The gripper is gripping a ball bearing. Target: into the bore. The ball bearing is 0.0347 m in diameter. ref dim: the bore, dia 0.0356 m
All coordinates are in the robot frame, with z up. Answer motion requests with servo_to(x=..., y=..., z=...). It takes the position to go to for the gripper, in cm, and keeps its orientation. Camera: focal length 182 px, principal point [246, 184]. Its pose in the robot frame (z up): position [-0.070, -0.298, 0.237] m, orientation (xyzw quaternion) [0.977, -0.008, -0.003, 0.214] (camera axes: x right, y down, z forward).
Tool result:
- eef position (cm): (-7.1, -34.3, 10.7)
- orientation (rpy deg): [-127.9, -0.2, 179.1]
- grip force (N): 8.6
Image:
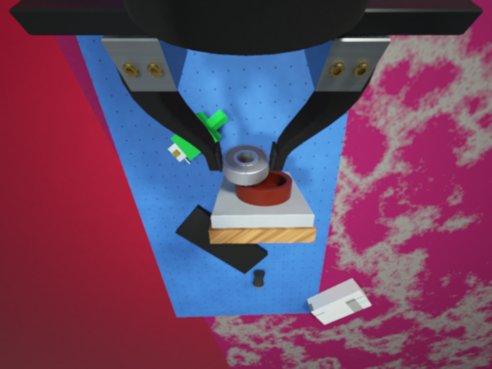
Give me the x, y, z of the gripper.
(-7.1, -34.3, 10.7)
